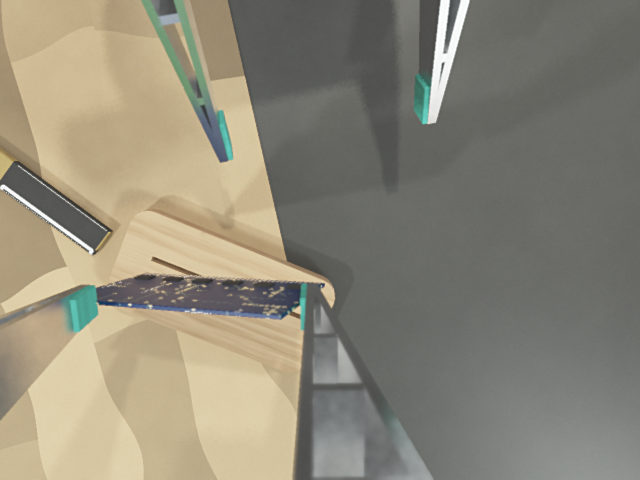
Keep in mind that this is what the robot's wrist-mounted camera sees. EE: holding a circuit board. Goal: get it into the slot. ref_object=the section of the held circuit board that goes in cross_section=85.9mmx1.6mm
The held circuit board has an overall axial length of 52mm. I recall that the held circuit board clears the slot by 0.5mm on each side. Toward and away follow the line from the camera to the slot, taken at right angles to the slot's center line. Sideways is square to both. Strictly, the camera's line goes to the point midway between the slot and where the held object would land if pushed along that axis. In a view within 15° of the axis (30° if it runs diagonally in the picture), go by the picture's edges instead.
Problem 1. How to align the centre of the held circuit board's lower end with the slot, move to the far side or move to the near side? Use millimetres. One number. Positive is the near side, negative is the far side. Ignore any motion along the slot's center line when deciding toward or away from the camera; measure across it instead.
-15.3
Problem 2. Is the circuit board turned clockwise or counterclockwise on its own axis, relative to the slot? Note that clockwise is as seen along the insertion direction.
counterclockwise
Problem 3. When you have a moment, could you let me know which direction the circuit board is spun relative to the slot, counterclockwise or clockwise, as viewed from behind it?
Counterclockwise
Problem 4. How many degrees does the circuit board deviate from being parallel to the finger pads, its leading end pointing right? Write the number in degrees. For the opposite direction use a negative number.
17
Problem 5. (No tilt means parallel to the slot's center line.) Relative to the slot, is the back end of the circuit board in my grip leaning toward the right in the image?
No
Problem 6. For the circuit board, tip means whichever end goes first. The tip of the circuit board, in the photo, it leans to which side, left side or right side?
right
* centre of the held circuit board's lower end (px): [231, 279]
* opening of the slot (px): [231, 290]
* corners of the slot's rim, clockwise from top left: [154, 256], [308, 317], [306, 321], [153, 261]
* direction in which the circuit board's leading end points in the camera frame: [0.28, -0.12, 0.95]
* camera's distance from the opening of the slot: 26.7 cm
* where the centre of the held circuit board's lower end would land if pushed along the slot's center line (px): [240, 261]
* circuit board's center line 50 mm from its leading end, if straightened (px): [211, 314]
